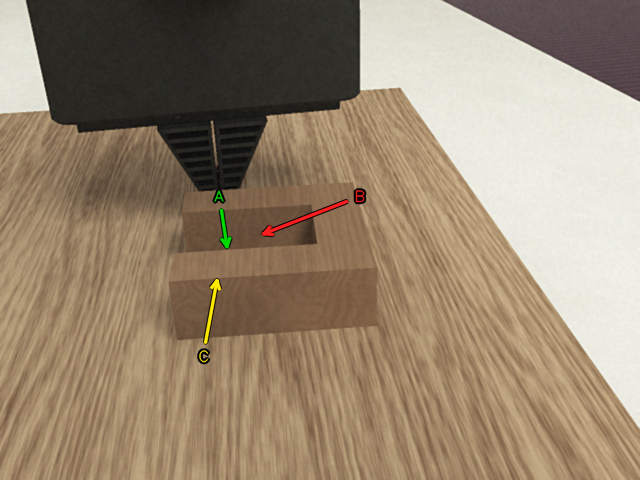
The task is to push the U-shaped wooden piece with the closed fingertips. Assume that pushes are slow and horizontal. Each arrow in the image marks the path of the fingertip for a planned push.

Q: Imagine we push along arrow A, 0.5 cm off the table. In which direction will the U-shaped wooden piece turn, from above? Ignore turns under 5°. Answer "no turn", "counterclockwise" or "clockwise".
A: counterclockwise
